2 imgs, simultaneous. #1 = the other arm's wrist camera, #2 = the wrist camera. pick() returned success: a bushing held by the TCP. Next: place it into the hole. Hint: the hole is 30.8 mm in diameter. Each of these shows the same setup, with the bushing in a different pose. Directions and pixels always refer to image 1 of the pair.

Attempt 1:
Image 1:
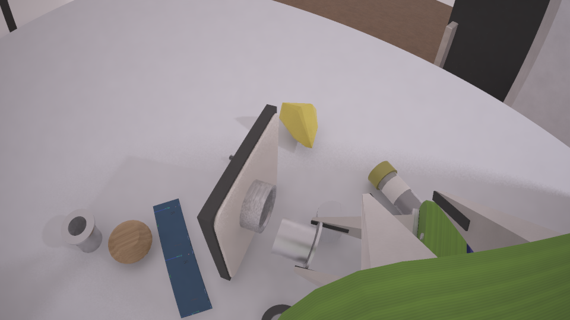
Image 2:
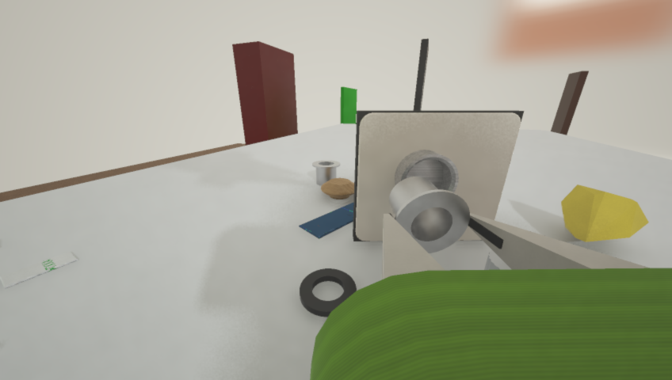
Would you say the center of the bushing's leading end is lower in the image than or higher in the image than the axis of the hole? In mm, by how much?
Lower, 15.8 mm

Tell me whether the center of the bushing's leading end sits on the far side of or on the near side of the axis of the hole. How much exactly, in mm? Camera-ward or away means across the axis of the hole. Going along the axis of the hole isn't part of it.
Near side, 3.0 mm

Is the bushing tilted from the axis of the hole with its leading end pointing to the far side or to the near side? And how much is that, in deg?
Near side, 7°

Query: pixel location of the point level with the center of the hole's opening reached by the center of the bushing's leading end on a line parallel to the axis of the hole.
(260, 229)

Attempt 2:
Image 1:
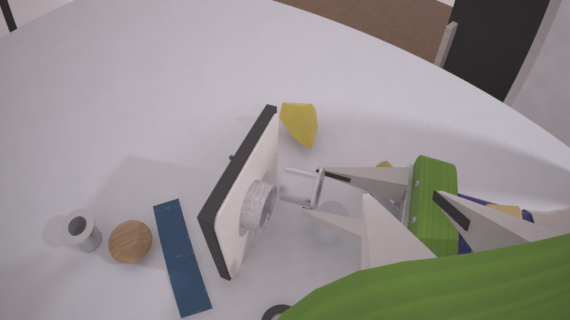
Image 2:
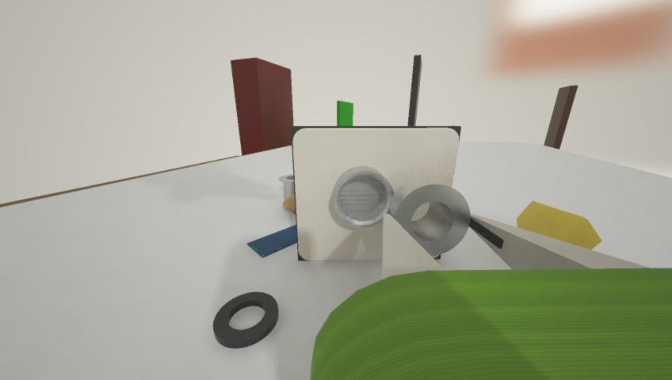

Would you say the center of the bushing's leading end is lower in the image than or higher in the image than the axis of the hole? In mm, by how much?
Higher, 23.4 mm

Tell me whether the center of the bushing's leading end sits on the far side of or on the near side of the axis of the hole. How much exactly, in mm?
Far side, 18.0 mm

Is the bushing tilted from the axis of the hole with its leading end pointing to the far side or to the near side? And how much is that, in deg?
Far side, 4°

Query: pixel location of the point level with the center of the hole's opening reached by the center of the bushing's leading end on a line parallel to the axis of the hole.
(281, 181)

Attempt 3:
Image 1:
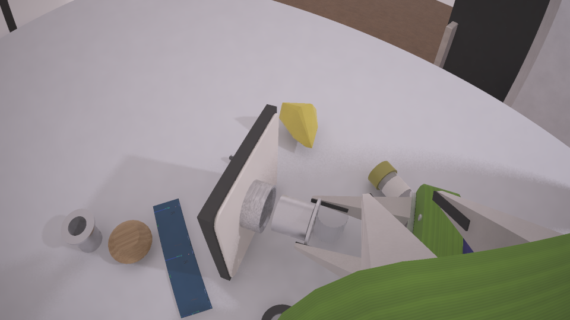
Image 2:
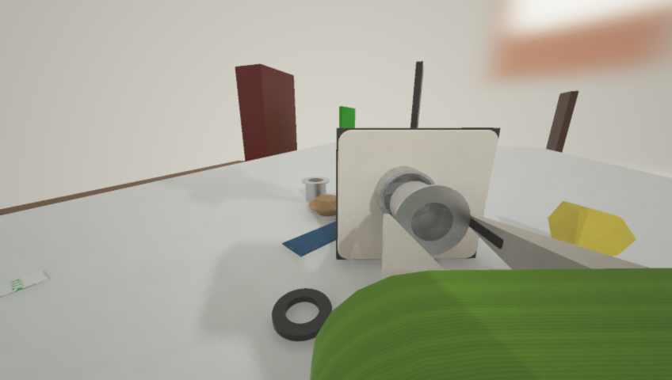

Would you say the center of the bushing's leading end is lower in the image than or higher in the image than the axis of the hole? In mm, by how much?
0.0 mm

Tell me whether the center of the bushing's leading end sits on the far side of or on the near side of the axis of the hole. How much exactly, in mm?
0.0 mm

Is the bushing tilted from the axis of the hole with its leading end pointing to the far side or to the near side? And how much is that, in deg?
0°

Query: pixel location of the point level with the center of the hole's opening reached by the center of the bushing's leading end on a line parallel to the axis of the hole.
(267, 209)

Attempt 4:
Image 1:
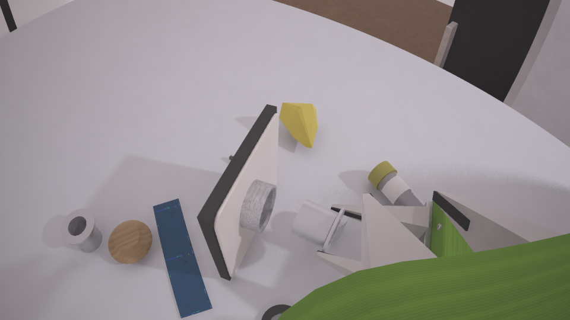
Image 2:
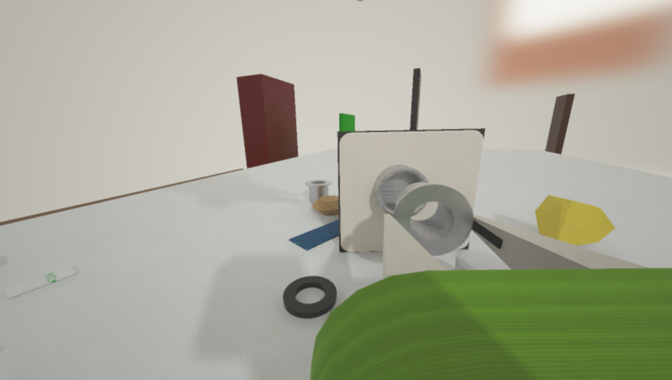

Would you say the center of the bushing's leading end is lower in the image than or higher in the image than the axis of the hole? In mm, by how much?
Higher, 1.9 mm

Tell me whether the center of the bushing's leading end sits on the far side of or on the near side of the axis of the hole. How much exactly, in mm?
Far side, 1.2 mm

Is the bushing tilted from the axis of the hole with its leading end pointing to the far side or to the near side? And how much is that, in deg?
Far side, 5°

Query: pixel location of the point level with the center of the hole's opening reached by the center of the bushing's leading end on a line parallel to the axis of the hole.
(269, 207)

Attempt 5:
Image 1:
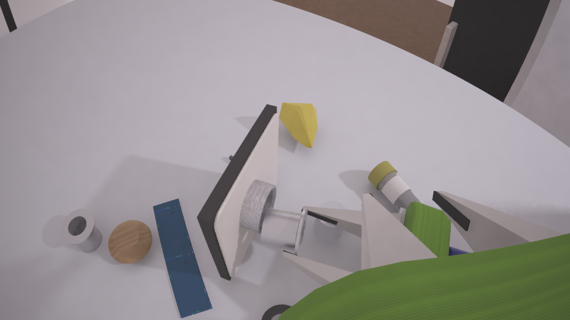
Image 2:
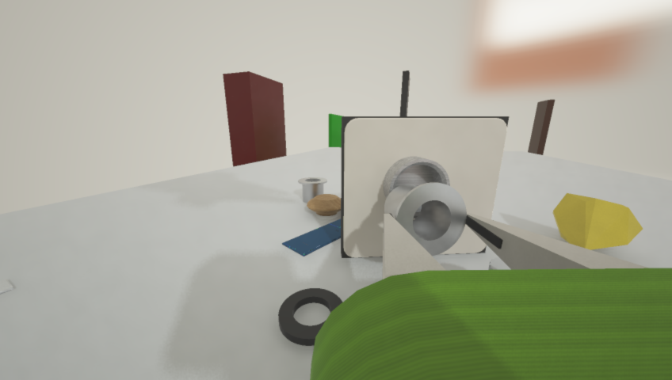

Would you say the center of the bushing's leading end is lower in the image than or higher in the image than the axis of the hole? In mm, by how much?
Lower, 12.6 mm

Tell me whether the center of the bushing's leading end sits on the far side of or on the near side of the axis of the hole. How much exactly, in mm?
Far side, 4.7 mm

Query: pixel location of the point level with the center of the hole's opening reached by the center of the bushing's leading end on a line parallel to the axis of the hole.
(263, 225)
